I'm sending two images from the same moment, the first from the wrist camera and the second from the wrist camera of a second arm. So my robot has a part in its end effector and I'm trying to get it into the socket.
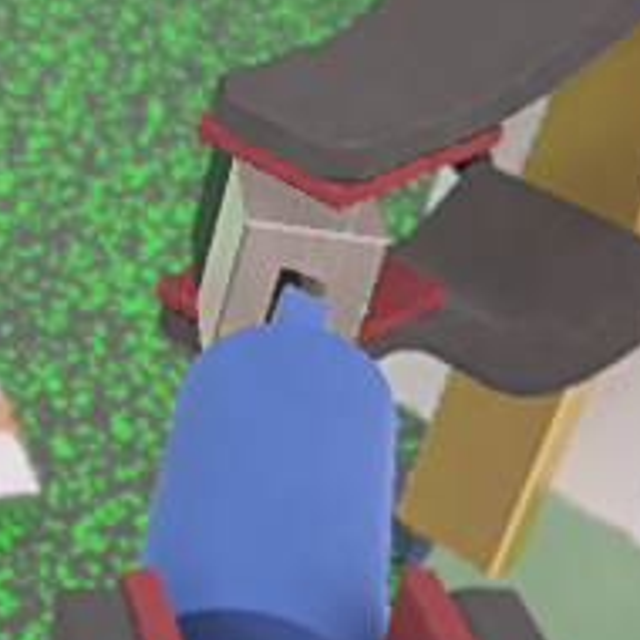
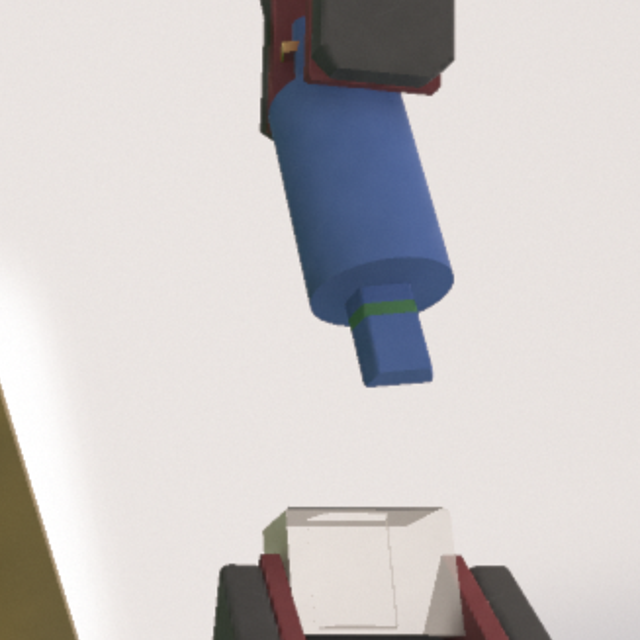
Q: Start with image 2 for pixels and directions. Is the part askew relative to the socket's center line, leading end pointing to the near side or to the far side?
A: Near side
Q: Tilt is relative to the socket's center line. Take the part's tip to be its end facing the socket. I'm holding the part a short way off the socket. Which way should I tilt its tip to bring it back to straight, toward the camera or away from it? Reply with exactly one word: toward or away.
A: away
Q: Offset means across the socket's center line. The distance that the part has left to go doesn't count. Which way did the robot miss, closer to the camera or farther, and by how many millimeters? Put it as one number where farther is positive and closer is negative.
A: +5.5 mm
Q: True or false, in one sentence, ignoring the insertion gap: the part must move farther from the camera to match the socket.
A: False, it must not move farther from the camera.
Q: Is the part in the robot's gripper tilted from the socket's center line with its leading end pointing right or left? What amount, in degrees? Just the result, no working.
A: Right, 7°
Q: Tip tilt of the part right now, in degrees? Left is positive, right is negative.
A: -7°
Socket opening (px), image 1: (293, 309)
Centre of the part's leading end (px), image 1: (295, 328)
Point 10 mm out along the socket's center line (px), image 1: (307, 378)
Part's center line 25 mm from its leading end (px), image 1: (262, 559)
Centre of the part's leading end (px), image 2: (402, 377)
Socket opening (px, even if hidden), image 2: (350, 517)
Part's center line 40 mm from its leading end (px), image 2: (329, 90)
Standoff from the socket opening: 15.3 mm
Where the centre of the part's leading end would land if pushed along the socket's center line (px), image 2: (418, 523)
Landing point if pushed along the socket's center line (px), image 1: (275, 223)
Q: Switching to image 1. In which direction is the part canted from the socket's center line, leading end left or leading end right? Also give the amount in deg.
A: Right, 10°
